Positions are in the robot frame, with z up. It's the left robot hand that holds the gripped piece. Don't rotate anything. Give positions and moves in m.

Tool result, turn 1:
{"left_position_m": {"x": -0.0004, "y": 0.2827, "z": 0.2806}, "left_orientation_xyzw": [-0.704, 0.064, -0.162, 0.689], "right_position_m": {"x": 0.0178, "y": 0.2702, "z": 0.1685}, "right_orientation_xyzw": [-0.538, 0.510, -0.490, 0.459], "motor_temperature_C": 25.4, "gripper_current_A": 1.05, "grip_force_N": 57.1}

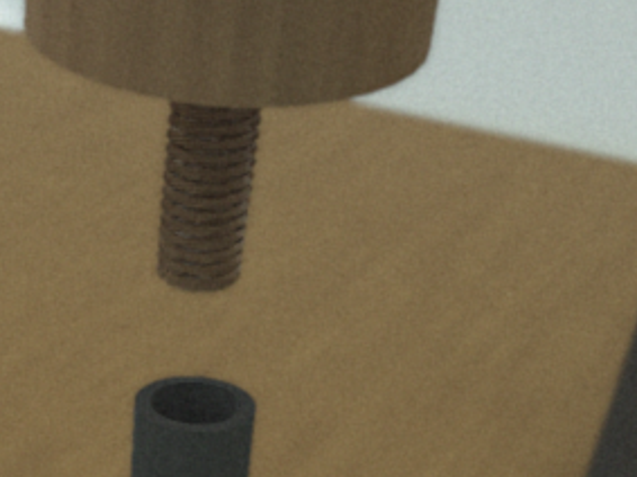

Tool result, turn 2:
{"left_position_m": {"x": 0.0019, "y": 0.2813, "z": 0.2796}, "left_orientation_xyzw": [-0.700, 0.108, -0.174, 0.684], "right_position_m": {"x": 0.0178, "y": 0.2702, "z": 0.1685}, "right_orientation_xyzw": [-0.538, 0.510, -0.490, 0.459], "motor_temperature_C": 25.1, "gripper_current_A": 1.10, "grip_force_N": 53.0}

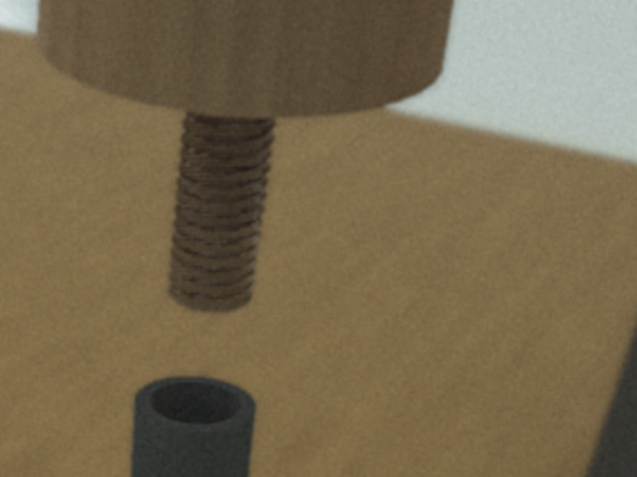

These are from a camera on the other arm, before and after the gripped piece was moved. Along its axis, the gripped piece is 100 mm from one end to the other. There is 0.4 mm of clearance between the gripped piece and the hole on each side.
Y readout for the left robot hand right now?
0.2813
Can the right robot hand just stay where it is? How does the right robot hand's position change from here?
{"x": 0.0000, "y": 0.0000, "z": 0.0000}
